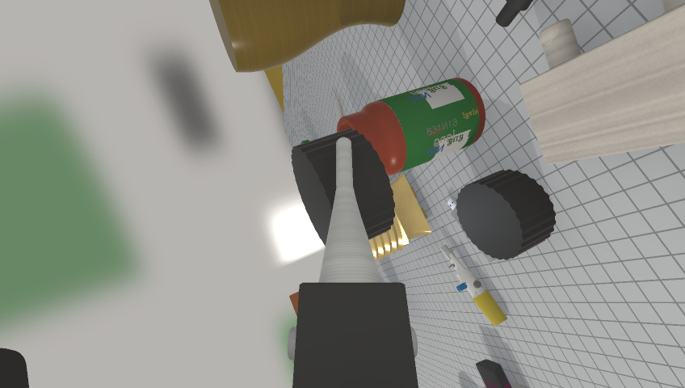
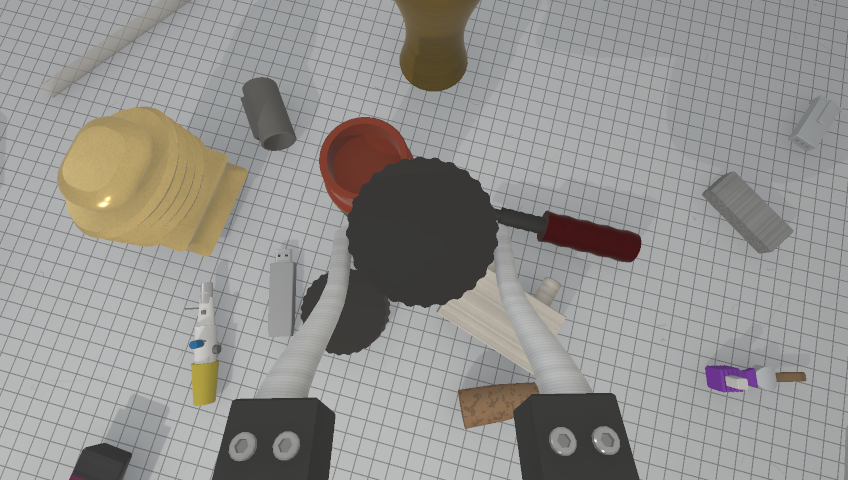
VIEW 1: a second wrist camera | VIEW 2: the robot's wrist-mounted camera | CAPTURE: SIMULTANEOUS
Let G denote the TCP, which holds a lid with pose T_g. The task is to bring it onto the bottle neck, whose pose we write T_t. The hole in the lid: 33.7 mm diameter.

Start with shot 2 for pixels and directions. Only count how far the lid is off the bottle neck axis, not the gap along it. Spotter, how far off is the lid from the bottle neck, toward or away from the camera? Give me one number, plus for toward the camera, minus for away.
+36.4 mm
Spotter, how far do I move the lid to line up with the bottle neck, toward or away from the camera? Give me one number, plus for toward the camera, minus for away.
-36.4 mm
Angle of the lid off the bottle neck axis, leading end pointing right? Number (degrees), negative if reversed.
-1
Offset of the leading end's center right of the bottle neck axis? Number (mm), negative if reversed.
10.0
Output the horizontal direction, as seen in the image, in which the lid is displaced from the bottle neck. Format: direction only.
right
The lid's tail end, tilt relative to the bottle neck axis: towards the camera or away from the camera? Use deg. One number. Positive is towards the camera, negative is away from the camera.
2
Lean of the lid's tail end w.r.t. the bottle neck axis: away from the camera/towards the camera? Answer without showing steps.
Towards
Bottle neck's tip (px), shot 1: (350,150)
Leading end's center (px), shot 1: (363,181)
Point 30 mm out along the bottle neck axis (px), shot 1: (292,169)
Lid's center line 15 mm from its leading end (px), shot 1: (326,196)
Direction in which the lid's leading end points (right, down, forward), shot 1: [0.88, -0.35, 0.31]
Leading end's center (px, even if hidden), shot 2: (421,240)
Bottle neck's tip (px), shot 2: (363,158)
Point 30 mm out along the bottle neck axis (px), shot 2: (346,118)
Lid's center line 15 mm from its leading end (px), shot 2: (422,233)
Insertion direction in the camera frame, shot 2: [0.00, 0.15, 0.99]
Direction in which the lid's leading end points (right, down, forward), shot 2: [-0.02, 0.13, 0.99]
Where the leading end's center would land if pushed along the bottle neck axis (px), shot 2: (421,245)
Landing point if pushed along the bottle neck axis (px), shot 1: (392,170)
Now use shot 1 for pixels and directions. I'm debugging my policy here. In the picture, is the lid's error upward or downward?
Downward
